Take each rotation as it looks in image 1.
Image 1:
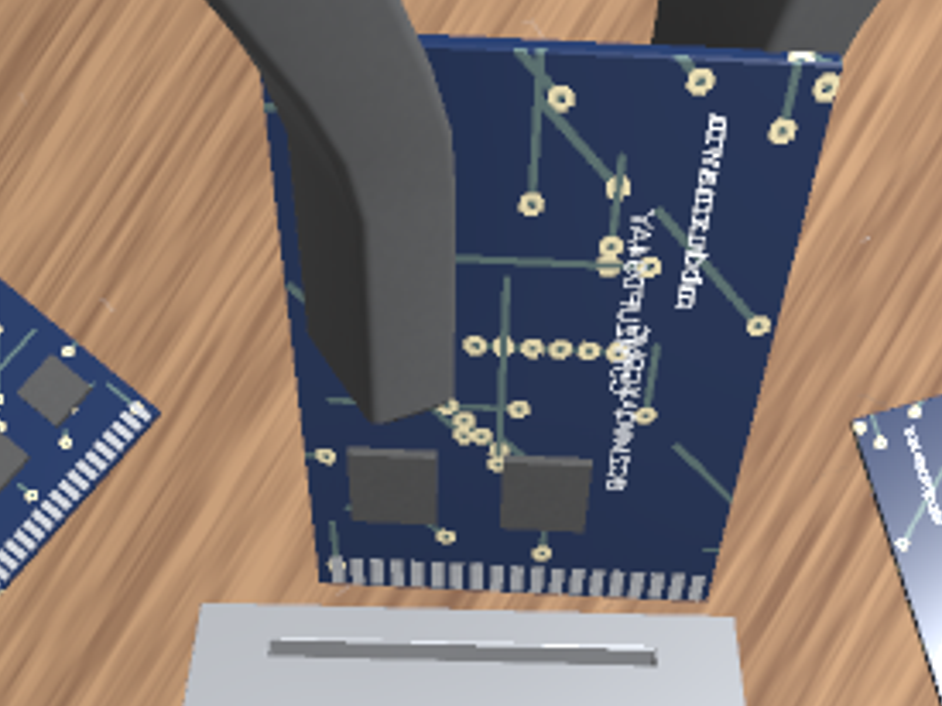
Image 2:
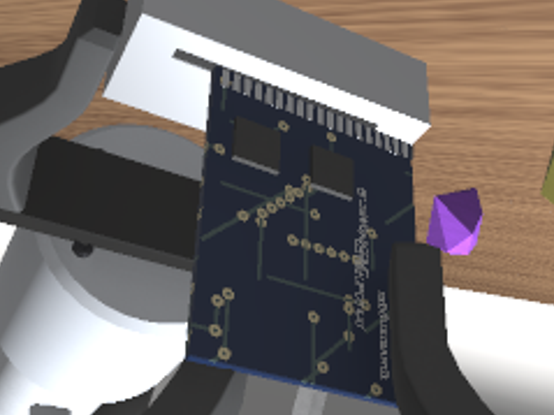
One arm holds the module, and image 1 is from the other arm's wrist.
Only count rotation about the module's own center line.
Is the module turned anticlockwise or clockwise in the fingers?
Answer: Clockwise
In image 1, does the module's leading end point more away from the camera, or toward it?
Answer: Away
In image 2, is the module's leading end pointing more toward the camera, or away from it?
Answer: Away
